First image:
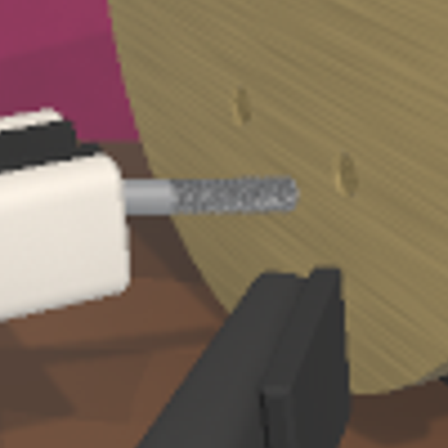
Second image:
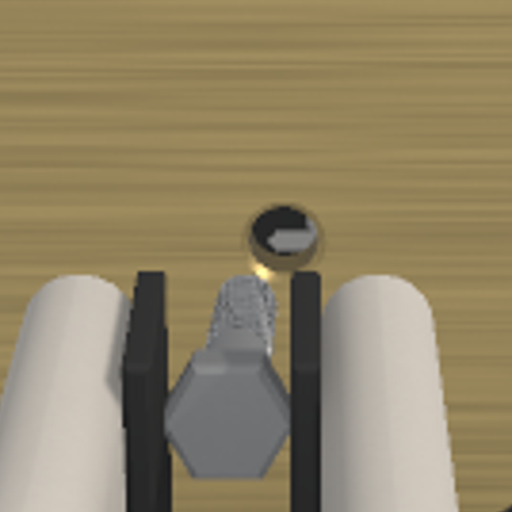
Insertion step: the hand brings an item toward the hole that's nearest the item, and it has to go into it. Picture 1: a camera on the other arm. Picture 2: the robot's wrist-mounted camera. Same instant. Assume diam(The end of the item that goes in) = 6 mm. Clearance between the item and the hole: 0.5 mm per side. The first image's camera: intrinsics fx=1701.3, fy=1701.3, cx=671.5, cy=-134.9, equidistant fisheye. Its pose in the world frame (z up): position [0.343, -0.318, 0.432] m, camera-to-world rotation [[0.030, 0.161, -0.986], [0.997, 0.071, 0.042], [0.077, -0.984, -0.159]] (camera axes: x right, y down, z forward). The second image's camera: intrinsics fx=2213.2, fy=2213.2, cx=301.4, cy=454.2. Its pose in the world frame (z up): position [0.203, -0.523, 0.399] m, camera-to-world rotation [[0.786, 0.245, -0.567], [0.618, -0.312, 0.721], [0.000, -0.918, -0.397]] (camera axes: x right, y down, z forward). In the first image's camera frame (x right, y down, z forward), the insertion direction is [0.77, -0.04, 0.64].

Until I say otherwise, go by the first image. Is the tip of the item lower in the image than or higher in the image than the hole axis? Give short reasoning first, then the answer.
Tip at (290, 194), hole at (345, 175)
Gap along the axis ≈ 8.7 mm
Pushed straight in, it lands at (334, 187)
Its miss has a component of 10.1 px toward the bottom of the picture
Scale that way ≈ 5.82 px/mm
Offset = 10.1 / 5.82 = 1.7 mm
Final answer: Lower
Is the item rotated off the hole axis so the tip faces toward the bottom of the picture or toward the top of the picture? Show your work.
Tip at (290, 194)
20 mm back along its center line: (184, 196)
If it were straight, that would be at (183, 211)
The difference has a component of 14.5 px toward the top of the picture
At about 6.08 px/mm, that's 14.5 / 6.08 = 2.4 mm
Its tail end leans asin(2.4 / 20) = 7° that way, so its tip points toward the bottom of the picture
Final answer: Down
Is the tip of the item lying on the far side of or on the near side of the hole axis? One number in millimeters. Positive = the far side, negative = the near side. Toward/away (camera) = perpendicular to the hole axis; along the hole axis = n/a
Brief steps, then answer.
The first image: tip at (290, 194), hole at (345, 175)
The second image: tip at (246, 303), hole at (283, 242)
Let g be the gap along the axis, d the offset away from the first image's camera, and s the offset downward in the first image
s ≈ 1.7 mm
In the first image it looks 9.8 mm out along the axis: 0.89 g + 0.46 d = 9.8
In the second image it looks -3.4 mm across the axis (right is positive): -0.9 d + 0.43 s = -3.4
Solving: g = 8.6 mm, d = 4.6 mm
Final answer: 4.6
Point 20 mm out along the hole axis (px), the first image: (239, 191)
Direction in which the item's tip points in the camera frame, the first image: [0.76, 0.08, 0.65]
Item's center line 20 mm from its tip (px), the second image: (238, 351)
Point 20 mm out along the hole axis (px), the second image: (281, 310)
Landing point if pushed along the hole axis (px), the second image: (248, 274)
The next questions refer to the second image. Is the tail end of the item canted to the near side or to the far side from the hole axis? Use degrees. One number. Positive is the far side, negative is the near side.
-7
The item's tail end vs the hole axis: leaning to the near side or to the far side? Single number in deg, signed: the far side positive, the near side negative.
-7
